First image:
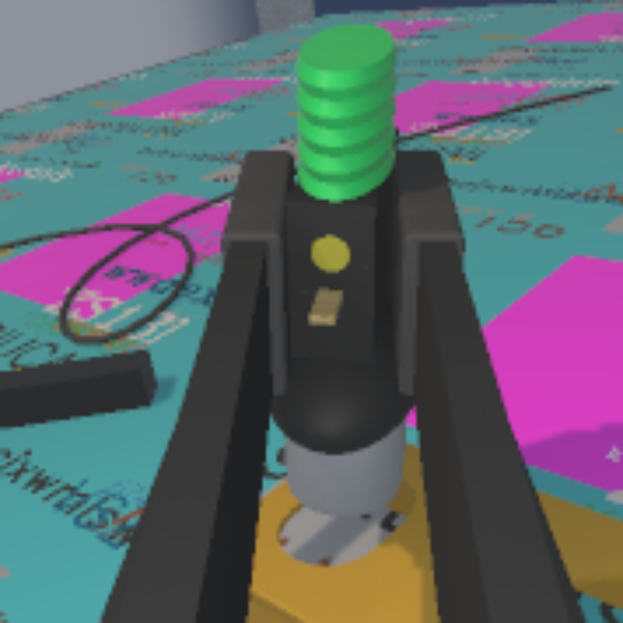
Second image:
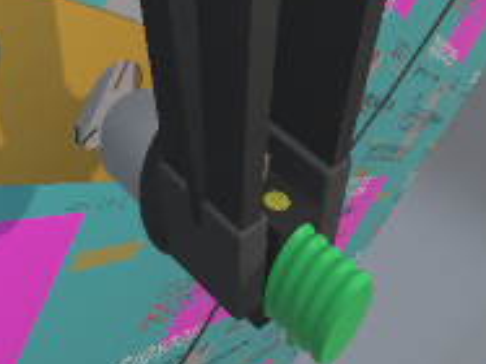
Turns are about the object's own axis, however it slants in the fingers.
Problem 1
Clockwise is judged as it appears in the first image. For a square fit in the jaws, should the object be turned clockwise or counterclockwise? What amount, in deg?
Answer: 8 degrees counterclockwise
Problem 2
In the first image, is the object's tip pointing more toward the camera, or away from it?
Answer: Away
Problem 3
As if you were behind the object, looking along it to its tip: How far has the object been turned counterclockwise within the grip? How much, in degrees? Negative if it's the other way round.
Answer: -8
